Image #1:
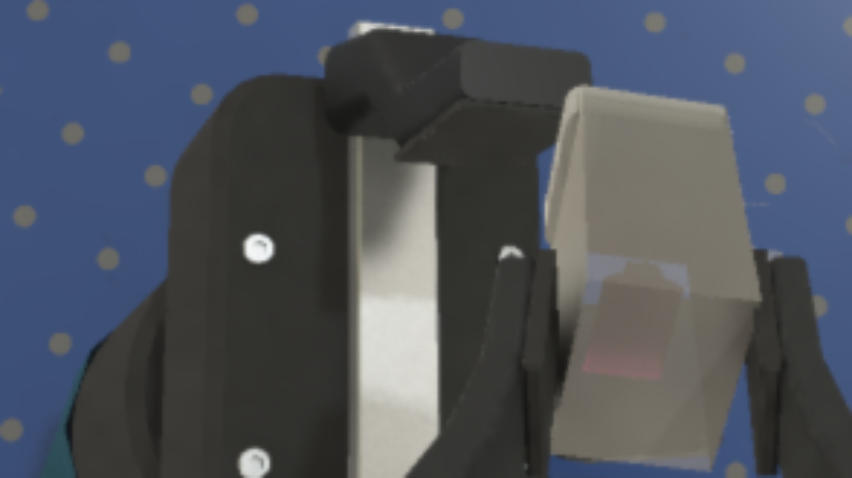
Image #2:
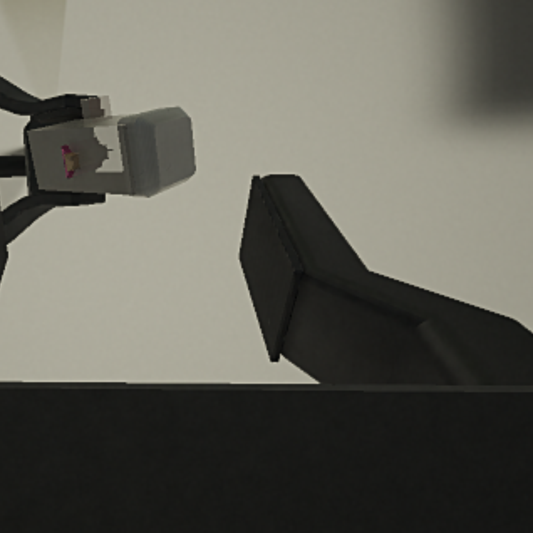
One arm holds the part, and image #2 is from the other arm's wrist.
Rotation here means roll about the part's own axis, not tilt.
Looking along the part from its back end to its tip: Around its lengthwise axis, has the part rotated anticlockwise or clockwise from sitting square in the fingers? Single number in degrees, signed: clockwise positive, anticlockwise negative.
+11.4
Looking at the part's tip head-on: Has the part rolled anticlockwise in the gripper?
Yes
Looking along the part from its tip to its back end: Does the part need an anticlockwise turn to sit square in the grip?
No
